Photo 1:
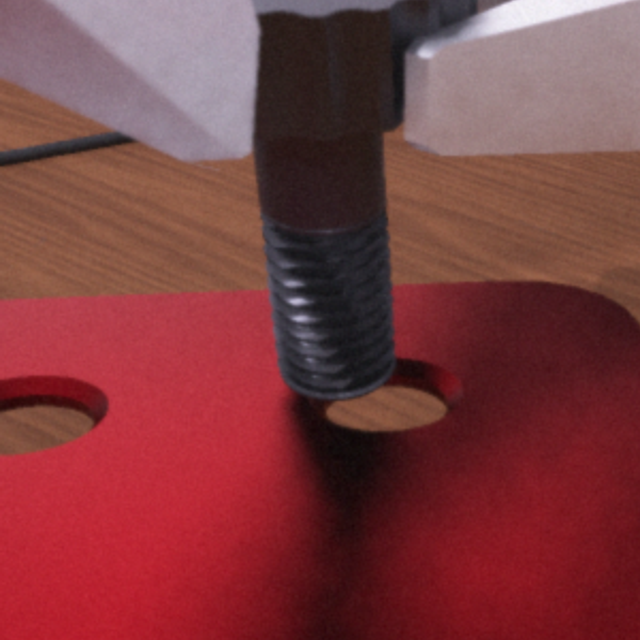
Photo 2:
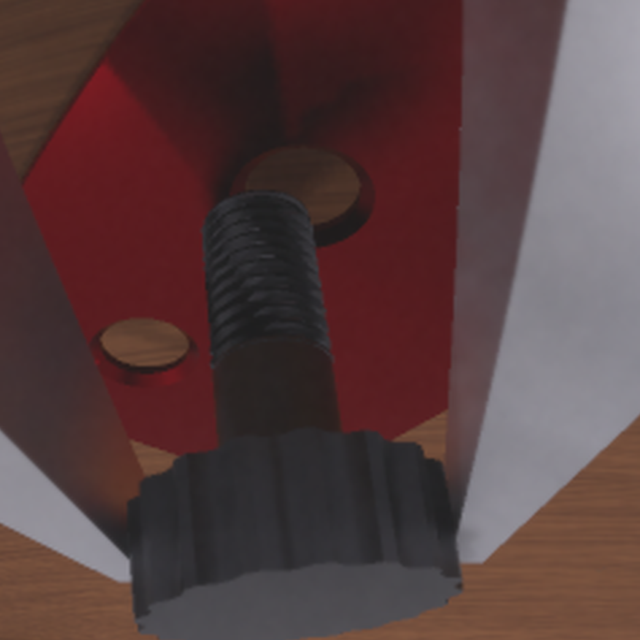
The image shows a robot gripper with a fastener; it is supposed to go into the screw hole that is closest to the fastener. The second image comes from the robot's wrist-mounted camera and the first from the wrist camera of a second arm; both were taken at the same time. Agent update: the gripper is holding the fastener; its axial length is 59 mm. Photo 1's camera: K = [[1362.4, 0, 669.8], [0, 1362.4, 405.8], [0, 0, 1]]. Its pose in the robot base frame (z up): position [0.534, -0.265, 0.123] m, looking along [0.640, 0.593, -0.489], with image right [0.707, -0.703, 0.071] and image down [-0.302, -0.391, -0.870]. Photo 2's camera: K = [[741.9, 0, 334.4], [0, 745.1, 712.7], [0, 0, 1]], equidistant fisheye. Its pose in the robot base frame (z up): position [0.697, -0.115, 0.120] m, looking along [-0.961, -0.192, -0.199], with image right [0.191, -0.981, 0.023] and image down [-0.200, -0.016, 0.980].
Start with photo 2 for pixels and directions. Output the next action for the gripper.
Tilt the fastener's back end 6.3° left and 6.7° closer to the camera, pivoting on its tip. Shift the fastener 6.5 mm right and 2.9 mm closer to the camera. Then slide it straight in.

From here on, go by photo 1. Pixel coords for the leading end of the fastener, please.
(337, 368)

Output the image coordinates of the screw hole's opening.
(386, 392)

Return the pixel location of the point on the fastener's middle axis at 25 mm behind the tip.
(324, 209)

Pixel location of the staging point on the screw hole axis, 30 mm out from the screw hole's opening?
(378, 183)

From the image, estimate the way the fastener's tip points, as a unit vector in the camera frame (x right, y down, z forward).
[-0.08, 0.78, 0.62]

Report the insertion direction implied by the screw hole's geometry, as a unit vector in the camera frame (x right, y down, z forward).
[-0.07, 0.87, 0.49]

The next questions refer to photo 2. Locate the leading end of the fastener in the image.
(256, 223)

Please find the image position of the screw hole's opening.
(302, 199)

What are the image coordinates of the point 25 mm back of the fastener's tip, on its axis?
(271, 361)

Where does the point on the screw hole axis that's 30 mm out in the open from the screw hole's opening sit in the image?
(302, 352)

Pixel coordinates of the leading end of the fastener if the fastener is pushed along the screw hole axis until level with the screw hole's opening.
(257, 213)

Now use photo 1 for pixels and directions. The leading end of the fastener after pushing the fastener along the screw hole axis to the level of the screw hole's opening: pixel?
(338, 382)

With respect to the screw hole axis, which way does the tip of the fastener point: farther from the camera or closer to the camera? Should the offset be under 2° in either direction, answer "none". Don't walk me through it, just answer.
farther

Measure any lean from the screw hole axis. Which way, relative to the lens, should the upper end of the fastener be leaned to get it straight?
Away from the lens
